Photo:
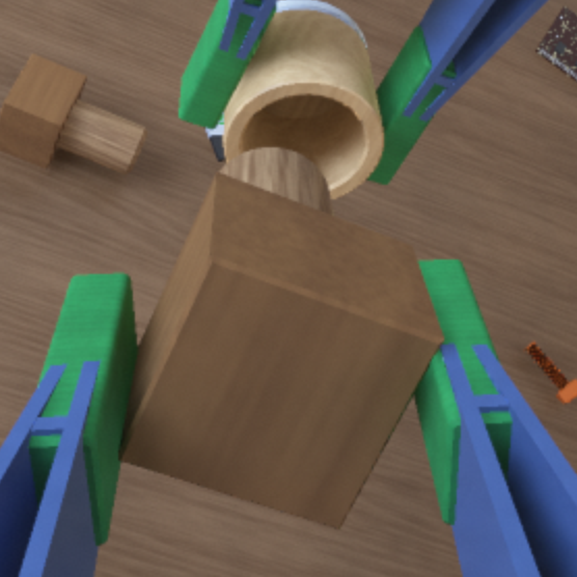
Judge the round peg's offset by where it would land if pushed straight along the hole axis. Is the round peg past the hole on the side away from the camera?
No
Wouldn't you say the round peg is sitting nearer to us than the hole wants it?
Yes
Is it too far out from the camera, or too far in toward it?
Too far in toward the camera, 6 mm.
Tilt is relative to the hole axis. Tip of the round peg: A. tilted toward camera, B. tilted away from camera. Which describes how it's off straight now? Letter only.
B
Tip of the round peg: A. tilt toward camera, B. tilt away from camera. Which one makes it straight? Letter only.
A
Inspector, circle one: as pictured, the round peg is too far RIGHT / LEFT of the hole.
Left
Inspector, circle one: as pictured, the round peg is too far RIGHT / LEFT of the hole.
Left
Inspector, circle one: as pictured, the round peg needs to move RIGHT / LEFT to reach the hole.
Right
